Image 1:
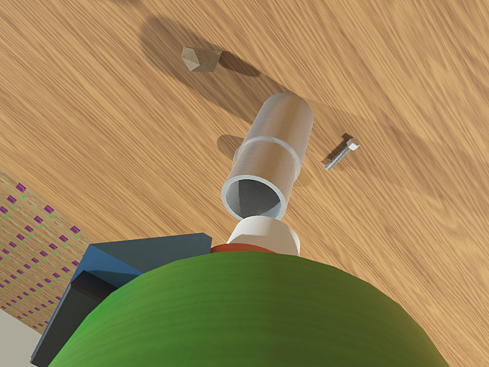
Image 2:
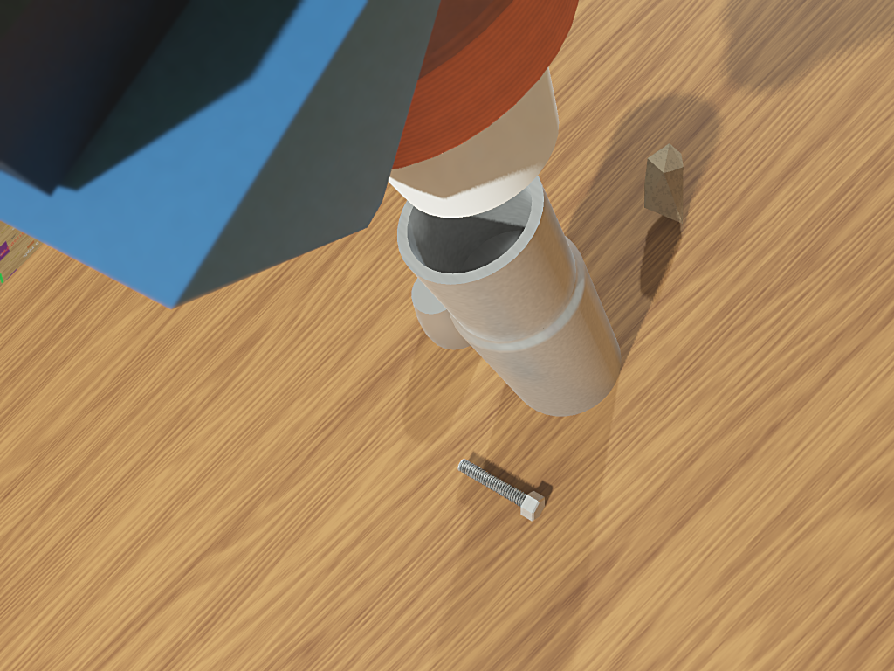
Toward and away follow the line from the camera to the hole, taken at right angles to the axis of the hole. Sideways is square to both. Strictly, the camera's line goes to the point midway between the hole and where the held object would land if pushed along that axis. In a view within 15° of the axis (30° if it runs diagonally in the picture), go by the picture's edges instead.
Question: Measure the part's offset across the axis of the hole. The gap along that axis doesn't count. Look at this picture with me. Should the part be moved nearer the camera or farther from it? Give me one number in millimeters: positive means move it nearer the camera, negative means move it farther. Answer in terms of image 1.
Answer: -20 mm

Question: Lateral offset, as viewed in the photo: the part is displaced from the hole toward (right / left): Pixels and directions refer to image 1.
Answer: Right
